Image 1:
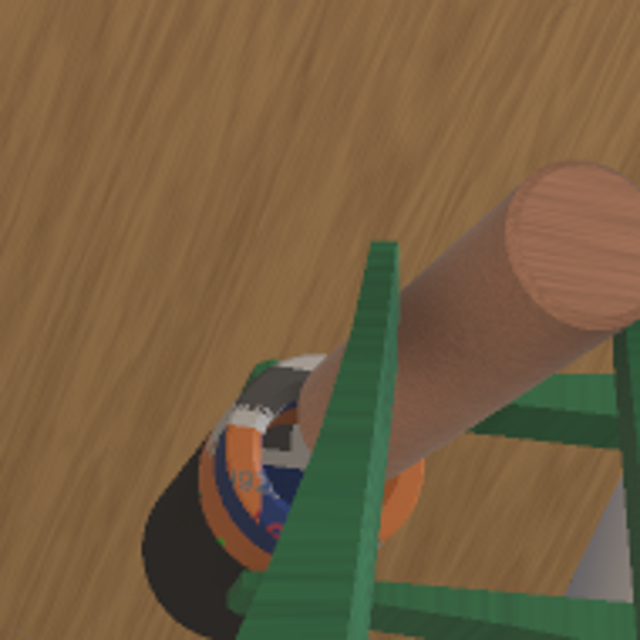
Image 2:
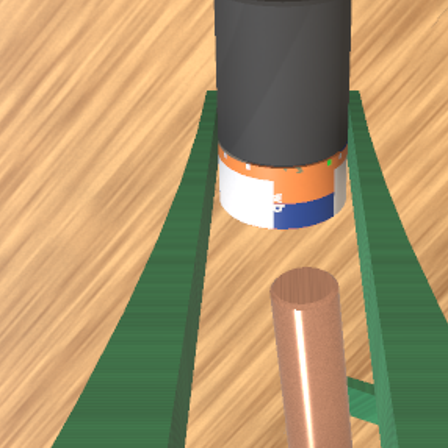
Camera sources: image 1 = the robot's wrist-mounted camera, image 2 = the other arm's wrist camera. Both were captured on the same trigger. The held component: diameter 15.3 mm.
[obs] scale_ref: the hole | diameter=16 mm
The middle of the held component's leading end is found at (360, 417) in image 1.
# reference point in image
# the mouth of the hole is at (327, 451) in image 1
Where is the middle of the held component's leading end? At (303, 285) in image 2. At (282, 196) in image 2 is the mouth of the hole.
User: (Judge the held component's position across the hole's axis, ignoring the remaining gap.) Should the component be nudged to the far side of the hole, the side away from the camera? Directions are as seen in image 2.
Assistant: No
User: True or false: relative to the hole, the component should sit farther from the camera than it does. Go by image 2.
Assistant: False
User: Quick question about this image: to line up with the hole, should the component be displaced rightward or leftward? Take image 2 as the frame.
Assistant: It should be displaced leftward.
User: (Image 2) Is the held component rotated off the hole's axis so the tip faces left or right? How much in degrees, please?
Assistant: 5° left
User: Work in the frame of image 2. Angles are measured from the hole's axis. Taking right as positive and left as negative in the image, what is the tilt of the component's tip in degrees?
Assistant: -5°
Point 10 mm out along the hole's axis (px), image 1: (352, 425)
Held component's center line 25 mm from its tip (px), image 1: (438, 358)
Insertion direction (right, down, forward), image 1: [-0.37, 0.45, 0.81]
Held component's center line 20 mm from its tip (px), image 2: (311, 357)
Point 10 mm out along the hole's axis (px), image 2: (282, 238)
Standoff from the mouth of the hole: 24.5 mm
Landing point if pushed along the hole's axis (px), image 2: (304, 187)
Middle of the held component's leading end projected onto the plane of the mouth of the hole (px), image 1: (297, 483)
